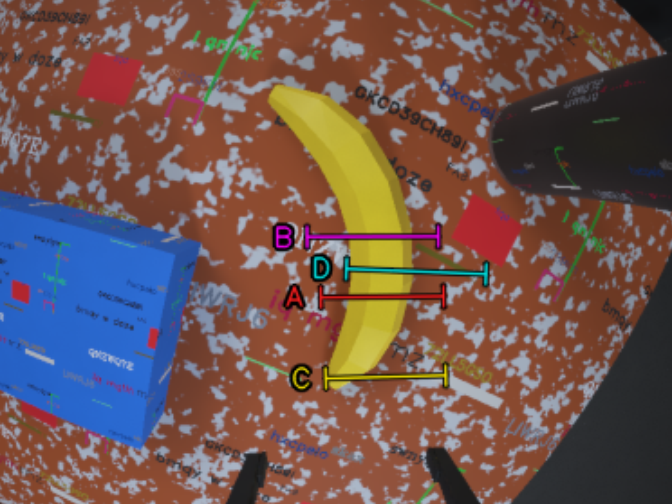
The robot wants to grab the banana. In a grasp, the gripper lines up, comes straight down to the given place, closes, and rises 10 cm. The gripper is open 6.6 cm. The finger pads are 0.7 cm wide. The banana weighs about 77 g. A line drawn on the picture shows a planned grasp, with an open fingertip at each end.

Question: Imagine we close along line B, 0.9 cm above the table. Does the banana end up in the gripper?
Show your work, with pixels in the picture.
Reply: Open fingertips: (307, 236) and (438, 236)
Way in: clear.
The fingers overlap it by 1.8 cm from their tips.
Width at the pads: 3.1 cm
Once gripped, the pads press on it about 10° from head-on.
Weight: about 77 g
Center of mass: (362, 235), 0.8 cm horizontally from the middle of where it's gripped
The pads can hold that.
Answer: Yes
